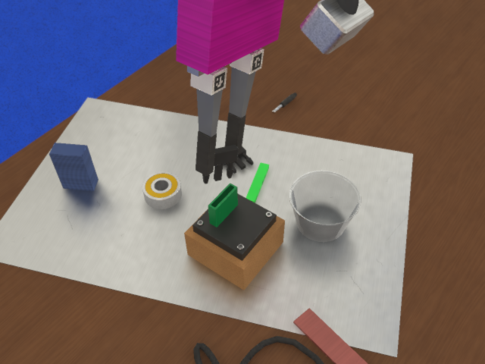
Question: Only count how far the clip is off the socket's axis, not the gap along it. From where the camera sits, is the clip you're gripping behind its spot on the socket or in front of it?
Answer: Behind
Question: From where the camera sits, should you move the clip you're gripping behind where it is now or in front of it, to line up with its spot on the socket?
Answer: In front
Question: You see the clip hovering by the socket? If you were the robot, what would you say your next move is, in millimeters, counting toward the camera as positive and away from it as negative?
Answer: +2 mm
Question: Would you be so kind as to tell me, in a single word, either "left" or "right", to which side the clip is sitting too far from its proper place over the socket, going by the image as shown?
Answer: left
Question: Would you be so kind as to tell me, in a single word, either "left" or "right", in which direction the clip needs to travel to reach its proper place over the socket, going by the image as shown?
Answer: right
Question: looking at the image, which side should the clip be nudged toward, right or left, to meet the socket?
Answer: right
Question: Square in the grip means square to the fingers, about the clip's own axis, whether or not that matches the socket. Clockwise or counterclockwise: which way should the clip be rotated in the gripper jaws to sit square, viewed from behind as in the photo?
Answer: Counterclockwise
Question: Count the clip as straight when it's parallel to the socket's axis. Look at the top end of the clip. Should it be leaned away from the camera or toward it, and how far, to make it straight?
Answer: Toward the camera, 10 degrees
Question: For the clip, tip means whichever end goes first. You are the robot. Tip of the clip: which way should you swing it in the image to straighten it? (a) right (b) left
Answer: a
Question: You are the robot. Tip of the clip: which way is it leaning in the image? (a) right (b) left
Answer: b
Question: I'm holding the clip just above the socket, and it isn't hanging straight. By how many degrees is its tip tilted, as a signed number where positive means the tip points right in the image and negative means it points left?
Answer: -8°
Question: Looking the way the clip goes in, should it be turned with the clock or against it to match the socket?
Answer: Against it
